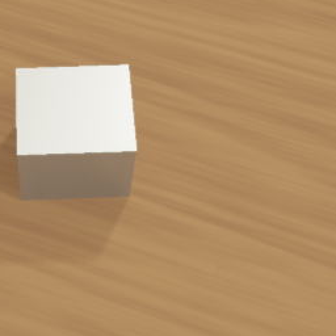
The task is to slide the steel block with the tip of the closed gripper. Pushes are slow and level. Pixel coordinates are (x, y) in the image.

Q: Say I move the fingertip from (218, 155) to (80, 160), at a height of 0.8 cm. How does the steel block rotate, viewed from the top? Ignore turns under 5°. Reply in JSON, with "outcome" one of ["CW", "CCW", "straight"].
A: {"outcome": "CW"}

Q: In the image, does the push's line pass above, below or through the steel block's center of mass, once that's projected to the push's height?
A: Below it

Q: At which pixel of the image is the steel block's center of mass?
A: (73, 133)

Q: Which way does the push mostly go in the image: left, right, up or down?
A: left
